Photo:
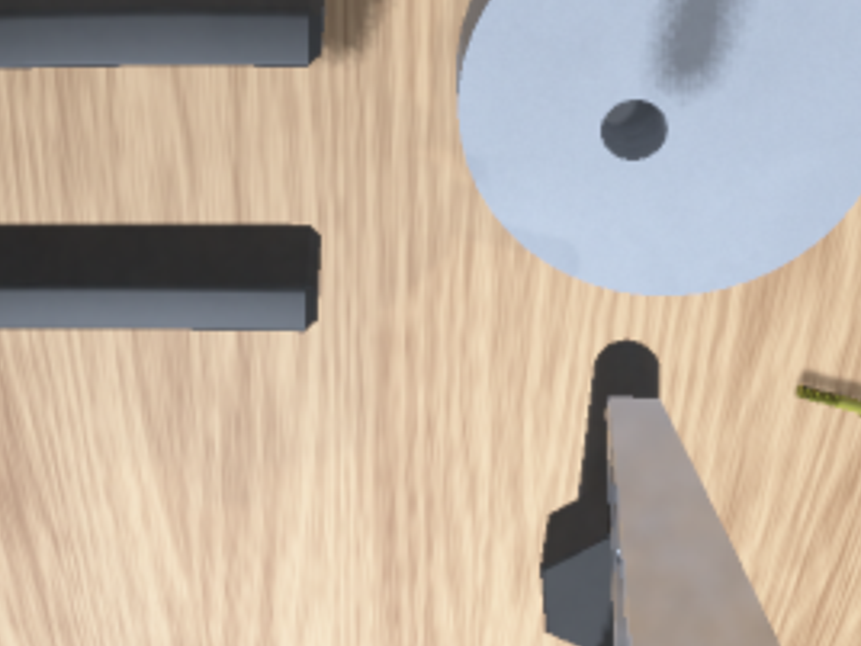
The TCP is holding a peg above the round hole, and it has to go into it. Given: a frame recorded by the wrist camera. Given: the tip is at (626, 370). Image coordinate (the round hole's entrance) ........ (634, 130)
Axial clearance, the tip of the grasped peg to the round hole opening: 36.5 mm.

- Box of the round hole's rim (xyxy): [600, 99, 667, 160]
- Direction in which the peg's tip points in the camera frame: [0.15, -0.51, 0.85]
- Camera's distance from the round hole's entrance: 23.1 cm
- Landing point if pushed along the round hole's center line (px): (602, 254)
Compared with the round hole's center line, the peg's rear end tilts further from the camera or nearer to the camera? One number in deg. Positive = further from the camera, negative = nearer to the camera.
-13
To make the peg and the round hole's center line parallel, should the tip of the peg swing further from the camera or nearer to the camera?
Nearer
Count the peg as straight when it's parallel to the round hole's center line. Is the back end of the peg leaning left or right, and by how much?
Left, 6°
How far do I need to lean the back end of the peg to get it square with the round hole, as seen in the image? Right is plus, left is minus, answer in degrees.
6°
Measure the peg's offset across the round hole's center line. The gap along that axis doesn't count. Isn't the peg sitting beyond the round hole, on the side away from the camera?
Yes
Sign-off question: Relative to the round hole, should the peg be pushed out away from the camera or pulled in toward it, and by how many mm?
In toward the camera, 22.8 mm
